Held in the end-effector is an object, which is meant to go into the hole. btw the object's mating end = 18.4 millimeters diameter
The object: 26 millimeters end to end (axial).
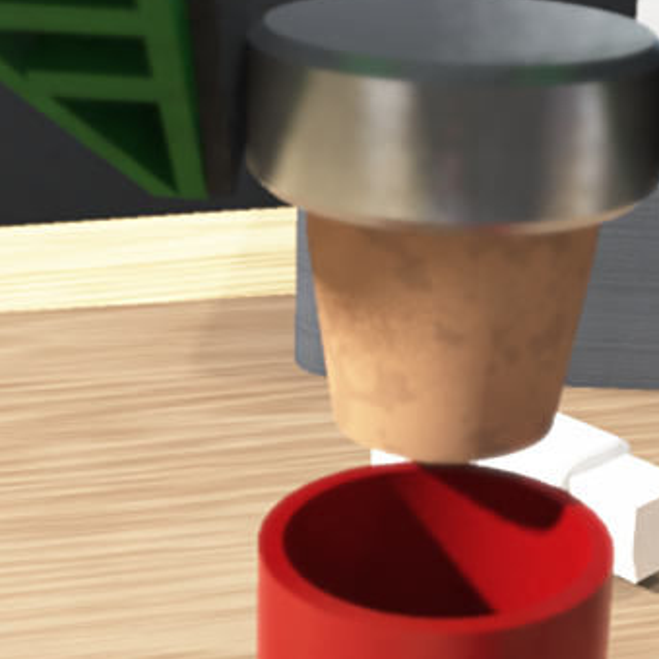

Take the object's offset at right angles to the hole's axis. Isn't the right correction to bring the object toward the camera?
Yes
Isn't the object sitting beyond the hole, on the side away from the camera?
Yes
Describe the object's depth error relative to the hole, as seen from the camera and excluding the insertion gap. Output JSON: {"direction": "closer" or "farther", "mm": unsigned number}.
{"direction": "farther", "mm": 9.3}
